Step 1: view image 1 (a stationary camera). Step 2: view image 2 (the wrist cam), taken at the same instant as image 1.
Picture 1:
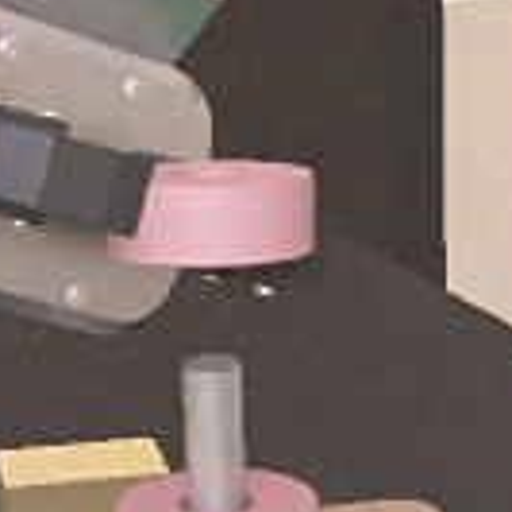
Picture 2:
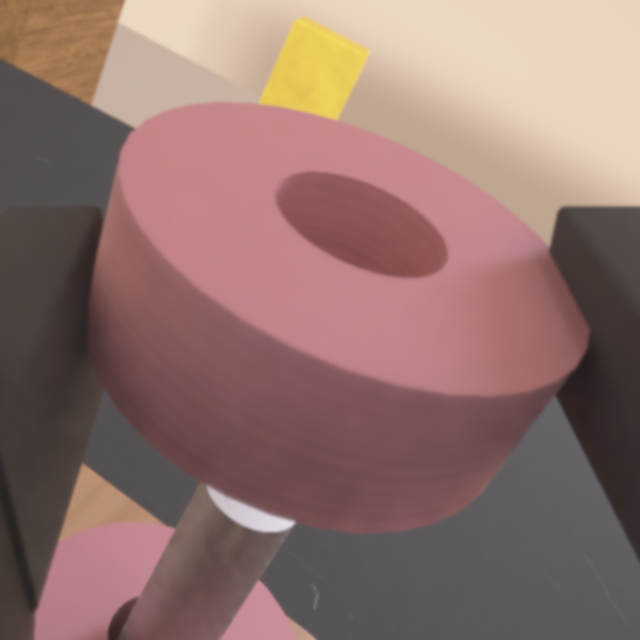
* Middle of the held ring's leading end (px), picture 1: (211, 251)
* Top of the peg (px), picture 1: (211, 363)
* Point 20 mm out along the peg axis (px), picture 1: (207, 265)
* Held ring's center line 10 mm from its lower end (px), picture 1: (209, 200)
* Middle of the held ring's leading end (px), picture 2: (301, 354)
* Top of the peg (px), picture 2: (253, 491)
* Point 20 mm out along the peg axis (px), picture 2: (332, 356)
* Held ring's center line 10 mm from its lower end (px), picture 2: (340, 270)
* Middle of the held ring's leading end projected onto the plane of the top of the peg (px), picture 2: (217, 505)
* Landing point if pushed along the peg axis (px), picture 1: (214, 354)
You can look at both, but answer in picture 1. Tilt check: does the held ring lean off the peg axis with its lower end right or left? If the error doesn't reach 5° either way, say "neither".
neither
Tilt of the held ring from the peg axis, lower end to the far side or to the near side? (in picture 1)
Near side
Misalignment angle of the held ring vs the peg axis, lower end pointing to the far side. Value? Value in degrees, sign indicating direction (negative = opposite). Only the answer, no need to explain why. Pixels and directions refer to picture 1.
-8
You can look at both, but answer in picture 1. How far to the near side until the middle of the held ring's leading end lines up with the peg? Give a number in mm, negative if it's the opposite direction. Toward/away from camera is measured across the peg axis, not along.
6
